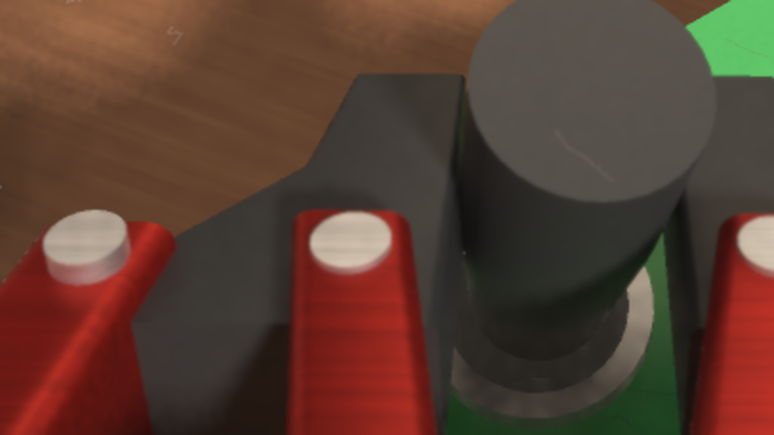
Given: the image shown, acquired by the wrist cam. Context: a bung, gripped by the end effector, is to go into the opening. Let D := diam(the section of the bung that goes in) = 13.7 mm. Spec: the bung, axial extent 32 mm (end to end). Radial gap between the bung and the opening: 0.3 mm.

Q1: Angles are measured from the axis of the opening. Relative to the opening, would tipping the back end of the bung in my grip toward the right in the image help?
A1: No
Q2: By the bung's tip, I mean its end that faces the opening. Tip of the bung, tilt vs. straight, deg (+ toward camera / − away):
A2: -4°
